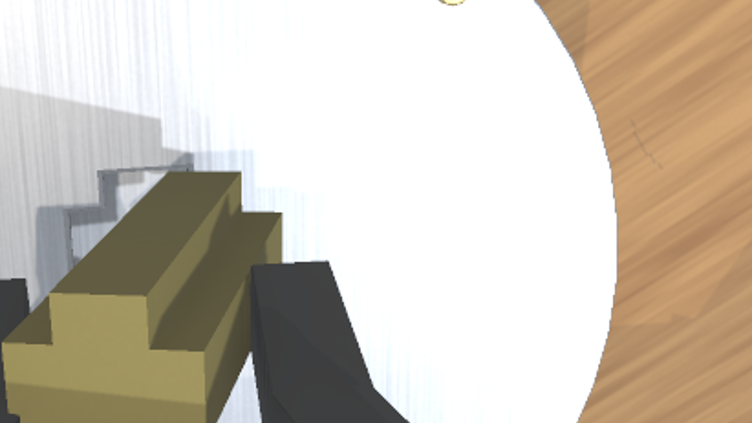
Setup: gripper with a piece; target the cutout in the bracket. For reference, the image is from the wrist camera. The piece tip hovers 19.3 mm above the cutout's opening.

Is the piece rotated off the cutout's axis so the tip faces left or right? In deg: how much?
Right, 16°
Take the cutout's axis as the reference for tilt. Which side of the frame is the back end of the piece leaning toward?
Left
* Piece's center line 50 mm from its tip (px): x=120, y=368
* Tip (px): x=207, y=246
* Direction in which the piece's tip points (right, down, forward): [0.25, -0.37, 0.89]
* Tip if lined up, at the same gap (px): x=155, y=284
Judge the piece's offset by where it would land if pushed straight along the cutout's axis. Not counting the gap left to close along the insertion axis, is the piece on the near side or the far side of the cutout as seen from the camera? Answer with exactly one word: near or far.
near
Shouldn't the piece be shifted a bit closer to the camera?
No
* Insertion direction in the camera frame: [-0.03, -0.36, 0.93]
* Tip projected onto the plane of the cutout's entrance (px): x=197, y=214
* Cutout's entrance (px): x=150, y=249
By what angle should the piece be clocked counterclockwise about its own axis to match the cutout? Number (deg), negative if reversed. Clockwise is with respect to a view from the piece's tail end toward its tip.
1
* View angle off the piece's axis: 20°
